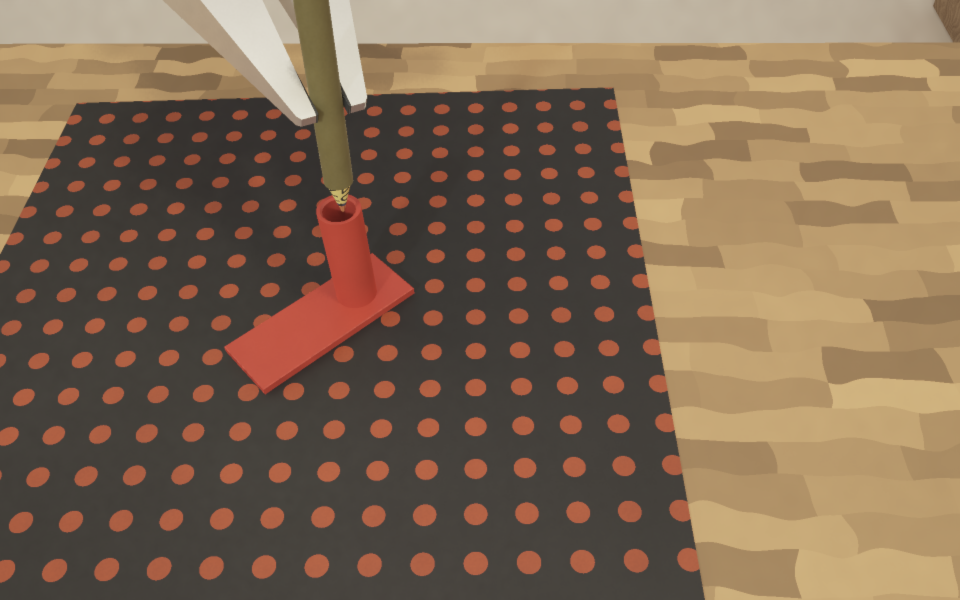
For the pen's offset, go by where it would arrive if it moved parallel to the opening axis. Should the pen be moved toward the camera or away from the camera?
away from the camera
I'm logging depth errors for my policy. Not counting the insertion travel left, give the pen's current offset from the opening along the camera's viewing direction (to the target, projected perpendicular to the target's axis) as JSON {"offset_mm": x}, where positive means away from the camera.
{"offset_mm": -6.1}
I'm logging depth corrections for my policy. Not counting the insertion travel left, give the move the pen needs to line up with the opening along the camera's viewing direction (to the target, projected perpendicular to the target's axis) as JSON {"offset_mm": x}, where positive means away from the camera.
{"offset_mm": 6.1}
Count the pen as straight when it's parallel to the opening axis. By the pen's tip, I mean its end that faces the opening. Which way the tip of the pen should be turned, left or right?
It should be turned to the right.
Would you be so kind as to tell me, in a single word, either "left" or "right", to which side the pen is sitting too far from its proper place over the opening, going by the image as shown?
right
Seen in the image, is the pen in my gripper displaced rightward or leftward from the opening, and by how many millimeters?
Rightward, 1.4 mm
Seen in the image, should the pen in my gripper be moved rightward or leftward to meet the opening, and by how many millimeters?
Leftward, 1.4 mm
